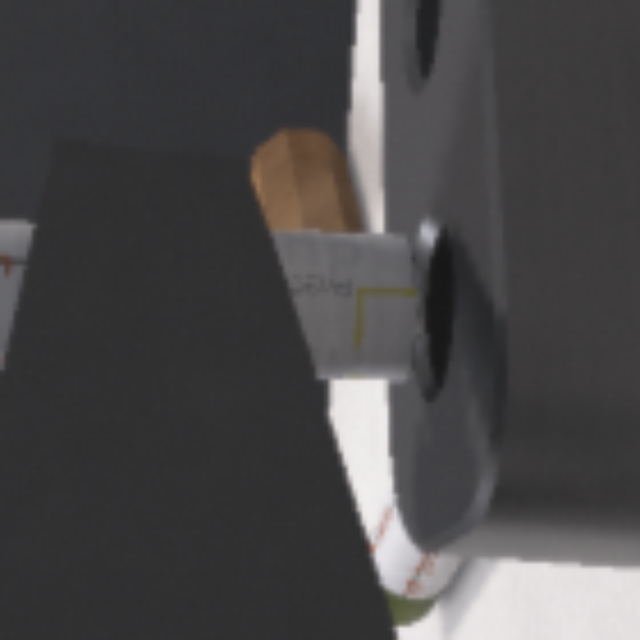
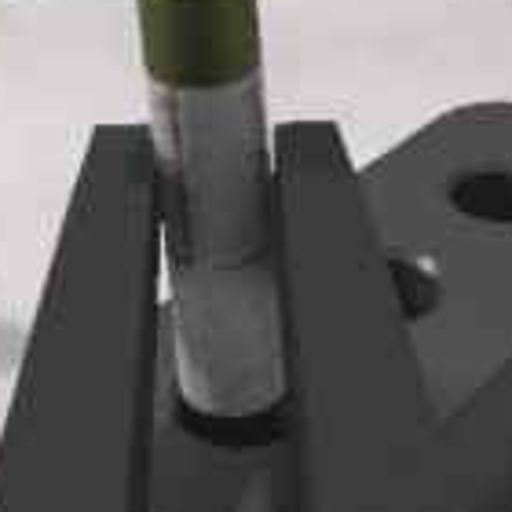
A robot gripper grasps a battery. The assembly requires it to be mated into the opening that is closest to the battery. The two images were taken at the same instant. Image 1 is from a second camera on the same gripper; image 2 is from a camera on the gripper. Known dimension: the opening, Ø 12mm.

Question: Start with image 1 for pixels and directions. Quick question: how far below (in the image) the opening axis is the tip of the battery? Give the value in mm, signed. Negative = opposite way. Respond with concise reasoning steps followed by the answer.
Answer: Leading end at [407, 307], opening at [431, 304]
Gap along the axis ≈ 1.7 mm
Pushed straight in, it lands at [429, 308]
Its miss has a component of 4.6 px toward the bottom of the picture
Scale that way ≈ 13.95 px/mm
Offset = 4.6 / 13.95 = 0.3 mm
Answer: +0.3

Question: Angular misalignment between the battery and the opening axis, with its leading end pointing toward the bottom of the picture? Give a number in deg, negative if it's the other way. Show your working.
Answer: Leading end at [407, 307]
10 mm back along its center line: [271, 303]
If it were straight, that would be at [272, 297]
The difference has a component of 5.9 px toward the bottom of the picture
At about 13.93 px/mm, that's 5.9 / 13.93 = 0.4 mm
Its back end leans asin(0.4 / 10) = 2° that way, so its leading end points toward the top of the picture
Answer: -2
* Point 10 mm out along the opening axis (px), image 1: [295, 294]
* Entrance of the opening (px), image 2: [240, 397]
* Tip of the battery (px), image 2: [234, 381]
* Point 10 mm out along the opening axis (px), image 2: [237, 310]
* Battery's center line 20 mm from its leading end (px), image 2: [216, 203]
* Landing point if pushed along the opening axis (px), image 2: [235, 395]

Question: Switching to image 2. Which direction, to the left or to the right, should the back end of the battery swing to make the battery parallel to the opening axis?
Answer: Right

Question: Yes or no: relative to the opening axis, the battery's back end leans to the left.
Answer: Yes
